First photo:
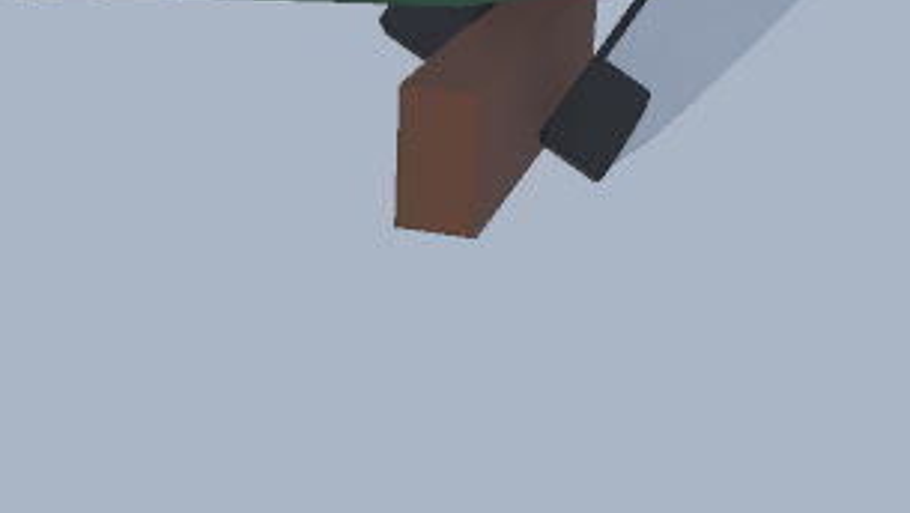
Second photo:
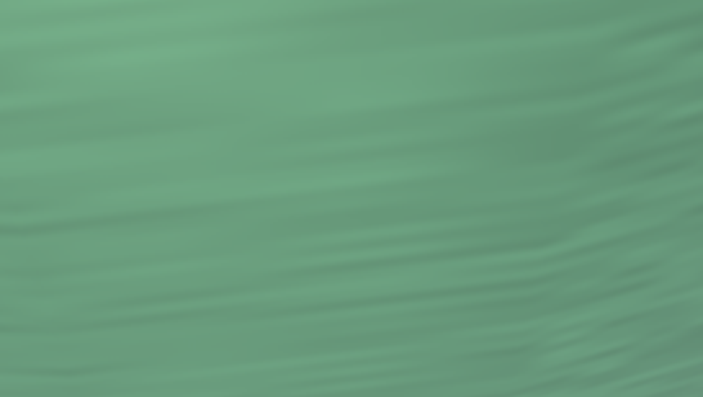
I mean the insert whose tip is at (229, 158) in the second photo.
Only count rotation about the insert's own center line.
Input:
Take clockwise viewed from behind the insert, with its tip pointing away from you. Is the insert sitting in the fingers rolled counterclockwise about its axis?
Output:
no
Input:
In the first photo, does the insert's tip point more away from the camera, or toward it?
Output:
toward
